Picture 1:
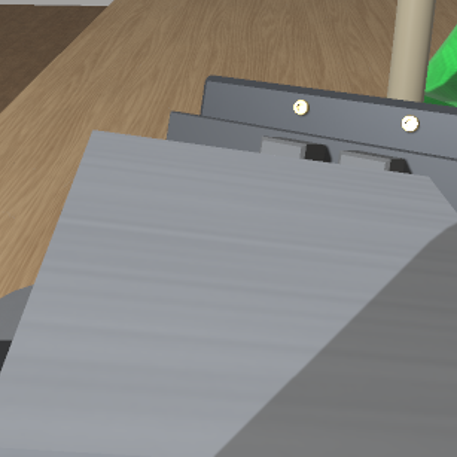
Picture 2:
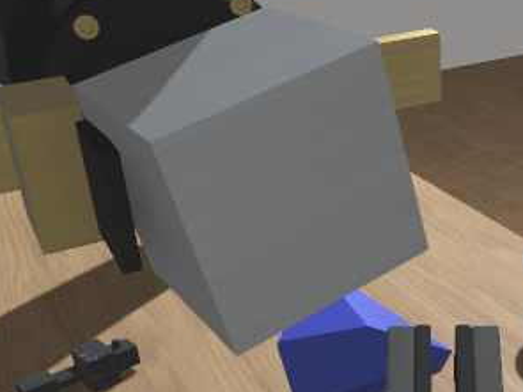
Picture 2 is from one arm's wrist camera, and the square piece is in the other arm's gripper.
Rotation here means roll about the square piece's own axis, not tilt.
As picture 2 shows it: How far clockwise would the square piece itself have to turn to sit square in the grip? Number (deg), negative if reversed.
+11
